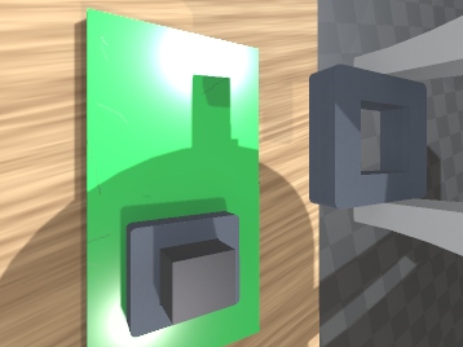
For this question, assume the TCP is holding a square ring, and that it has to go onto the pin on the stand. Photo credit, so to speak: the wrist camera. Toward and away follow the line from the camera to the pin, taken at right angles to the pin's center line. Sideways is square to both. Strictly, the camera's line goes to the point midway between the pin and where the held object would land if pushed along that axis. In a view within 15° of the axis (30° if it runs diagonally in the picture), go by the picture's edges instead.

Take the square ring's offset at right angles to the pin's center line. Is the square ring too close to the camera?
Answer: No.

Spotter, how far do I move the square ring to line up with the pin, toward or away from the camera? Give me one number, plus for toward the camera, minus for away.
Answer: +9.9 mm

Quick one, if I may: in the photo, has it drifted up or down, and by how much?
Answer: Up, 35.9 mm

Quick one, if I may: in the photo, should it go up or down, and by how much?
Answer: Down, 35.9 mm

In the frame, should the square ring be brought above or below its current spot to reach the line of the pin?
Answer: Below
